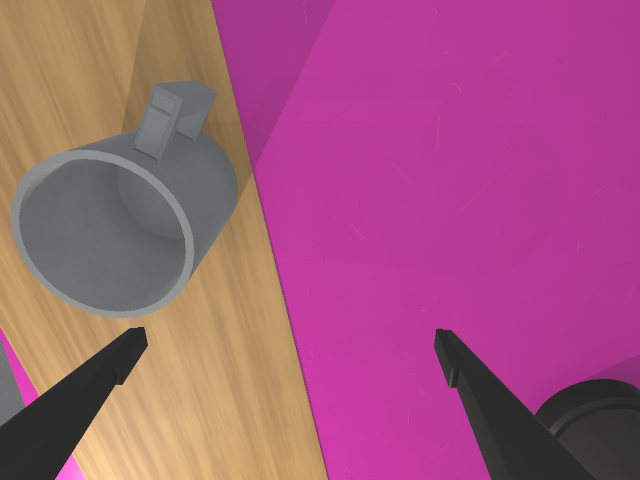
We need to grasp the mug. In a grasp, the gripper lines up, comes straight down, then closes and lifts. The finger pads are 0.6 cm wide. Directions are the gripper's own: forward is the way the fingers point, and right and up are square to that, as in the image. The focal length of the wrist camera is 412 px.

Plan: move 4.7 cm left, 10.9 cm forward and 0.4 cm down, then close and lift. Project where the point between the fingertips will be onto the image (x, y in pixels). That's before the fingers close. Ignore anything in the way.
(215, 210)

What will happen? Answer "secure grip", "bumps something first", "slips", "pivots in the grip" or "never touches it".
secure grip

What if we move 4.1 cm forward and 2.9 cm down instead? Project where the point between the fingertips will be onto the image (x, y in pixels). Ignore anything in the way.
(302, 333)

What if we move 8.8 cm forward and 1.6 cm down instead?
(308, 249)

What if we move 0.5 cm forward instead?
(291, 324)

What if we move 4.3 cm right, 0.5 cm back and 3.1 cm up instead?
(492, 223)
